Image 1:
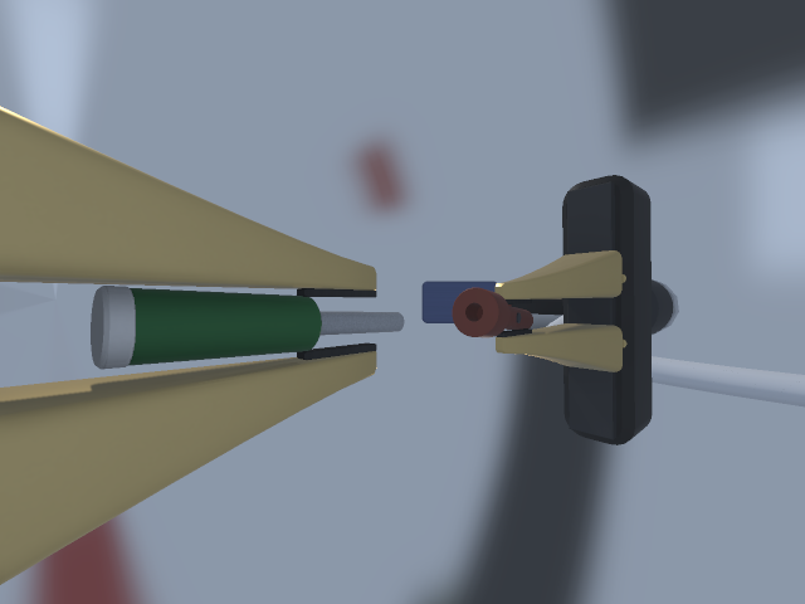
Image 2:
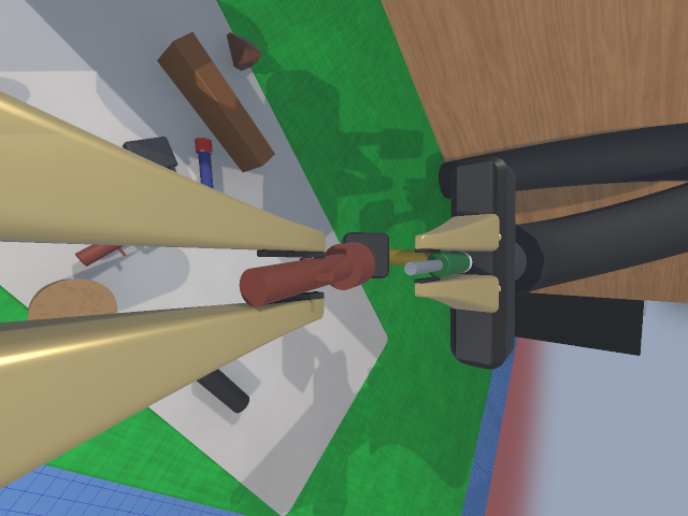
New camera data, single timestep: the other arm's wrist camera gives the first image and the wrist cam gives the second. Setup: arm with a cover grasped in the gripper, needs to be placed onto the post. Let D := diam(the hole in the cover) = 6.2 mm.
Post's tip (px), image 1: (397, 321)
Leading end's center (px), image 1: (474, 312)
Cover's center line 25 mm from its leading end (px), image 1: (501, 316)
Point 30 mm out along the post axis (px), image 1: (455, 320)
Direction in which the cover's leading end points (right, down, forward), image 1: [-0.57, -0.09, -0.81]
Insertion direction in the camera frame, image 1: [-0.68, -0.03, -0.74]
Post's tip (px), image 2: (410, 268)
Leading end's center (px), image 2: (355, 263)
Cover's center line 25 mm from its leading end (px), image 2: (318, 272)
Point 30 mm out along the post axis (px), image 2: (372, 273)
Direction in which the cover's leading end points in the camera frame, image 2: [0.51, -0.10, 0.86]
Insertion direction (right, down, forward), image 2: [0.61, -0.03, 0.79]
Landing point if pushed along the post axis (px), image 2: (389, 260)
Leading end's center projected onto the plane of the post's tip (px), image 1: (423, 311)
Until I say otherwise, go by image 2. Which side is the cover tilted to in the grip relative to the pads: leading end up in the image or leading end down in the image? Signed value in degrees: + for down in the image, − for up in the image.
-6
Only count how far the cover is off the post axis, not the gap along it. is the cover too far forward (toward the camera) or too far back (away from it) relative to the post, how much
too far back, 9.5 mm
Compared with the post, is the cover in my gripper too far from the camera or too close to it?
It's too far from the camera.
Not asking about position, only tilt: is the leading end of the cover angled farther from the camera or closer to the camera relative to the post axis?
Farther
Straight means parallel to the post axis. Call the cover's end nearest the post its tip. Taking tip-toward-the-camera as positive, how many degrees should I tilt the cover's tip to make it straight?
7 degrees
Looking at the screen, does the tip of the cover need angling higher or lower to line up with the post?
Lower
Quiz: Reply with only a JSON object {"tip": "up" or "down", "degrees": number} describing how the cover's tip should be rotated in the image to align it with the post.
{"tip": "down", "degrees": 4}
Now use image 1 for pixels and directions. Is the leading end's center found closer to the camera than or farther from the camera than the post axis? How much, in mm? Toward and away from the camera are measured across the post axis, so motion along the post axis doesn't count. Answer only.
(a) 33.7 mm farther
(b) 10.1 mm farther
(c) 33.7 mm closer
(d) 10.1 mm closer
d
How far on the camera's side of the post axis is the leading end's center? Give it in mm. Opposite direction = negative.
10.1
